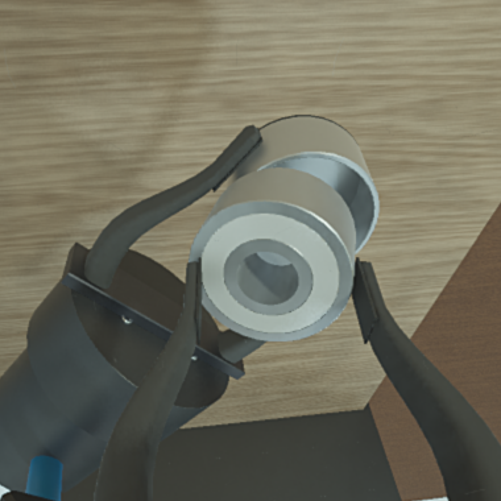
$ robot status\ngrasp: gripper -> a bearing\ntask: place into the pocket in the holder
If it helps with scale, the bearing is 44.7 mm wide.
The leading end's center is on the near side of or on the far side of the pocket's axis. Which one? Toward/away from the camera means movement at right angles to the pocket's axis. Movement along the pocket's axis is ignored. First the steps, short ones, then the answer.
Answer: Leading end at (279, 241), pocket at (301, 224)
Gap along the axis ≈ 11.3 mm
Pushed straight in, it lands at (276, 219)
Its miss has a component of 10.2 px to the near side
Scale that way ≈ 2.55 px/mm
Offset = 10.2 / 2.55 = 4.0 mm
Answer: near side
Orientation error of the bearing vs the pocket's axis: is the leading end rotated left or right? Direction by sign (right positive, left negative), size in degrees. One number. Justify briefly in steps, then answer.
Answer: Leading end at (279, 241)
20 mm back along its center line: (267, 276)
If it were straight, that would be at (285, 287)
The difference has a component of 15.3 px left
At about 3.68 px/mm, that's 15.3 / 3.68 = 4.2 mm
Its back end leans asin(4.2 / 20) = 12° that way, so its leading end points right
Answer: 12
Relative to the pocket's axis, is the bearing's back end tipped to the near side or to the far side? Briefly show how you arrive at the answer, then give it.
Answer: Leading end at (279, 241)
20 mm back along its center line: (267, 276)
If it were straight, that would be at (285, 287)
The difference has a component of 10.9 px to the near side
At about 2.66 px/mm, that's 10.9 / 2.66 = 4.1 mm
Its back end leans asin(4.1 / 20) = 12° that way, so its leading end points to the far side
Answer: near side
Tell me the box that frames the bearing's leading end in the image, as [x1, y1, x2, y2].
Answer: [209, 167, 355, 300]
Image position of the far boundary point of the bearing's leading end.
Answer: (287, 301)
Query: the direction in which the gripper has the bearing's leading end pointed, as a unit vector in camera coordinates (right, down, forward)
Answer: [0.25, -0.64, 0.73]
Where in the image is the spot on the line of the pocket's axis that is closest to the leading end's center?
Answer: (305, 246)
